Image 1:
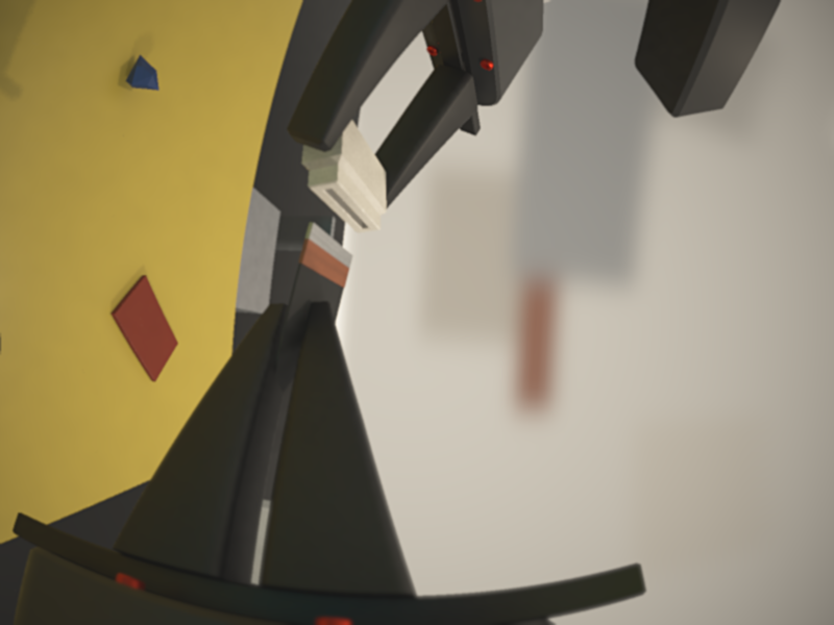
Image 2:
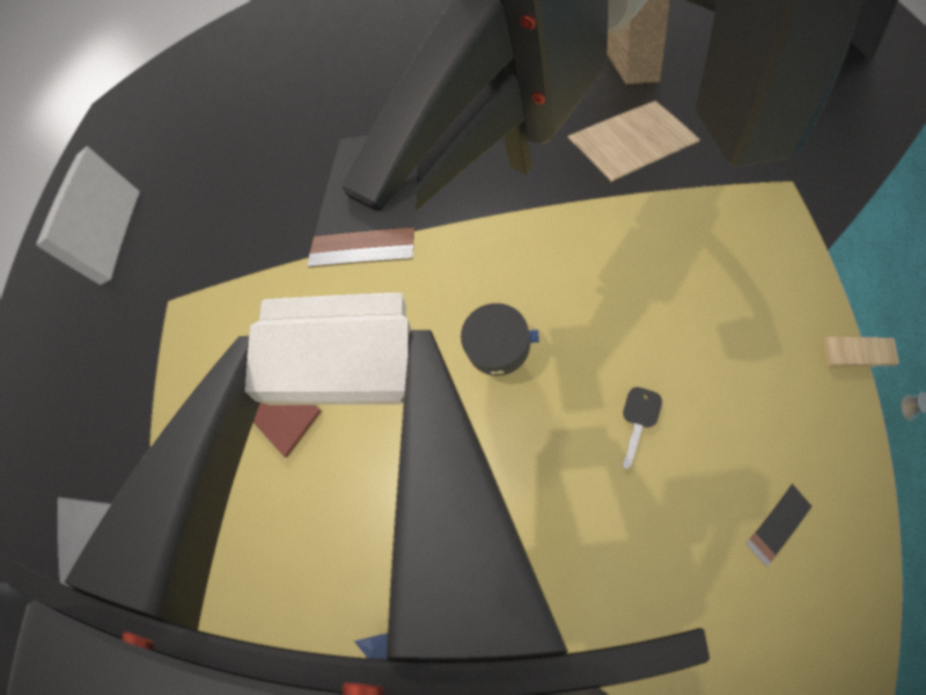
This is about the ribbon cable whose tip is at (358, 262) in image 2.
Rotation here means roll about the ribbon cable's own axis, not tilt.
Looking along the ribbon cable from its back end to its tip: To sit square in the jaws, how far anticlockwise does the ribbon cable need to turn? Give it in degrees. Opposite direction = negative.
-11.4
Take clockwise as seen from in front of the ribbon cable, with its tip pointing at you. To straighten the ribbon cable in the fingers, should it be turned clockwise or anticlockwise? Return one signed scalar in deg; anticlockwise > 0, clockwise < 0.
11.4
